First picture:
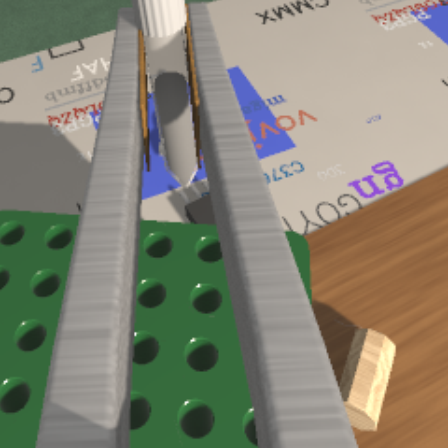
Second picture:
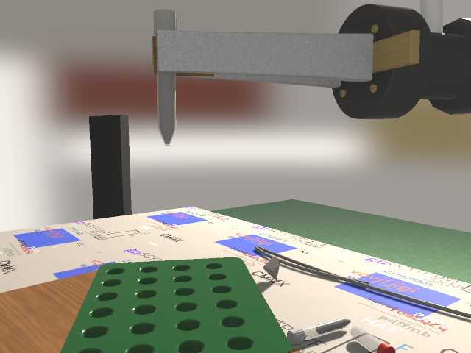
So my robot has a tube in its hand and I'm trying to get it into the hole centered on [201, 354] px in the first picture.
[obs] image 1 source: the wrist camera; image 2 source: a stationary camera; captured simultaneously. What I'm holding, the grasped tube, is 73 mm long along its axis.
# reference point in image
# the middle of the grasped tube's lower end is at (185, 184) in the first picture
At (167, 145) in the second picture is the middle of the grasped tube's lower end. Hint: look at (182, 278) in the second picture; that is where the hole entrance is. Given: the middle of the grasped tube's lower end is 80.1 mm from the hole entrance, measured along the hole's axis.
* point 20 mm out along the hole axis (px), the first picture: (198, 322)
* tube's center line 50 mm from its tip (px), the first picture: (165, 54)
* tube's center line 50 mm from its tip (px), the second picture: (166, 55)
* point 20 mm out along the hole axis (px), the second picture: (182, 246)
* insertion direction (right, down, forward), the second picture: [0.00, 0.99, 0.13]
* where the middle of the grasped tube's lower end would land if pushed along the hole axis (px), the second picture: (170, 280)
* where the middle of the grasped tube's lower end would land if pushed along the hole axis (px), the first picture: (199, 333)

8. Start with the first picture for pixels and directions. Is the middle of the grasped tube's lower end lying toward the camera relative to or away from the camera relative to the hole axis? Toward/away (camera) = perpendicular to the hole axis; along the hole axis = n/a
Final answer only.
away

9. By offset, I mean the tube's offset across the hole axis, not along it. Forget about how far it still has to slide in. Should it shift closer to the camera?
Yes

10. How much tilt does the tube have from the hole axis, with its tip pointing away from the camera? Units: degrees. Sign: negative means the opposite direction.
0

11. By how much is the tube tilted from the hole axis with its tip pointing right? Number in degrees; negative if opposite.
2
